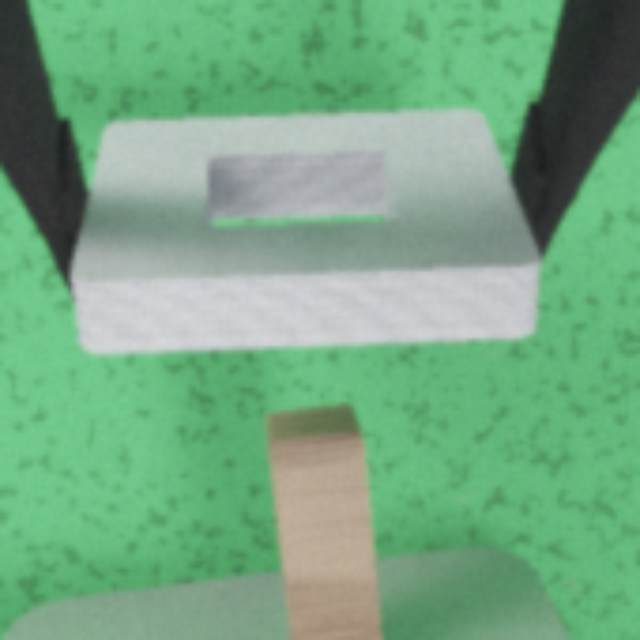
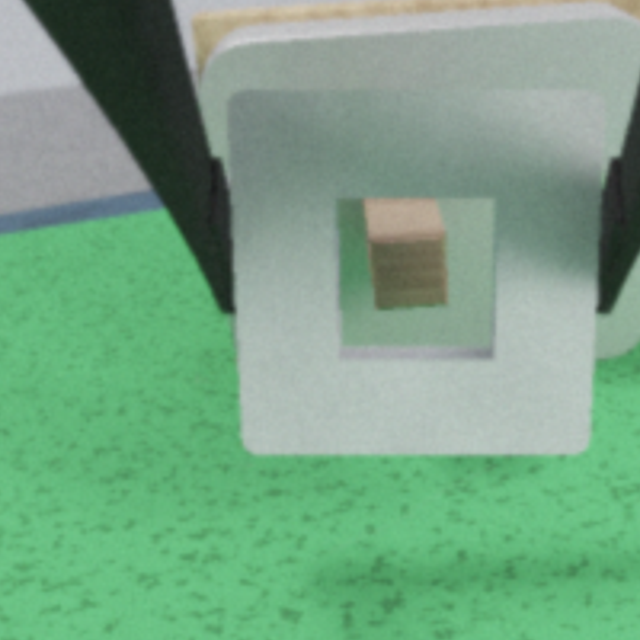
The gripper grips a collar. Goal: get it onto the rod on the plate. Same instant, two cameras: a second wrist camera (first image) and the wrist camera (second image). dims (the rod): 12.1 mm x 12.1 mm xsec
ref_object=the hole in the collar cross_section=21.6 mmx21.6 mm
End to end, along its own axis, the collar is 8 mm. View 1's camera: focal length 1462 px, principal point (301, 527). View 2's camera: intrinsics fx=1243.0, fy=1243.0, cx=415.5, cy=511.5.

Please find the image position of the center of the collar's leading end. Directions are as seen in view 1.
(301, 252)
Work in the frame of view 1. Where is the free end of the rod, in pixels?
(312, 421)
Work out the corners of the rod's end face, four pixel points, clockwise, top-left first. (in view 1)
(269, 412), (347, 402), (356, 431), (274, 441)
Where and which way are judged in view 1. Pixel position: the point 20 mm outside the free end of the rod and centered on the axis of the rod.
(296, 274)
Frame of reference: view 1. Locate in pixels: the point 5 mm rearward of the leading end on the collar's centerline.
(300, 212)
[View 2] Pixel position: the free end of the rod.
(410, 273)
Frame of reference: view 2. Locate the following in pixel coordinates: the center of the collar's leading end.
(415, 272)
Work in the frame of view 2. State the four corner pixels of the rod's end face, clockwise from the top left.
(375, 243), (441, 238), (444, 302), (379, 307)
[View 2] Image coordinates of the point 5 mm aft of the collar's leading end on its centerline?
(415, 277)
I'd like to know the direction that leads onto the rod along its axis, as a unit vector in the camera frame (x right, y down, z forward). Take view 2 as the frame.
[-0.07, -0.47, 0.88]
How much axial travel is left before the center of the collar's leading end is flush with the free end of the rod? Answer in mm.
24.9 mm
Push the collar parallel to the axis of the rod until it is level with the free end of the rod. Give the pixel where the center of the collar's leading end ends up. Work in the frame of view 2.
(404, 224)
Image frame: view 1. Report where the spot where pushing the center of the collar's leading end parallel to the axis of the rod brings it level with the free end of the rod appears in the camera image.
(320, 444)
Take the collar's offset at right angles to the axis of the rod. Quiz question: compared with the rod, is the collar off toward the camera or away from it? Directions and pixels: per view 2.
Toward it
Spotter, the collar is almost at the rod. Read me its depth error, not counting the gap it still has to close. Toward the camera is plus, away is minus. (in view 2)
+8.1 mm
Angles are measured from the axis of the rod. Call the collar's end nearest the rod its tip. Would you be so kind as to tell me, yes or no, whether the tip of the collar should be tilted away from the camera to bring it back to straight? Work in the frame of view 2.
No
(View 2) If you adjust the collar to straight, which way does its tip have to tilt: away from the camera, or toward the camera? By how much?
Toward the camera, 9.7 degrees
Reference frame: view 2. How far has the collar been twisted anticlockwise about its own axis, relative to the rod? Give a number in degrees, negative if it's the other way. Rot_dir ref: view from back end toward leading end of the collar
-3.5
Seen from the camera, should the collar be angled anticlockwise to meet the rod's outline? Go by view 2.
Yes
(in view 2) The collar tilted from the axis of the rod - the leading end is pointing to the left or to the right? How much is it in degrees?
Right, 2.0°
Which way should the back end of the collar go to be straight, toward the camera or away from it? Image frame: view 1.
Away from the camera, by 9.1°.
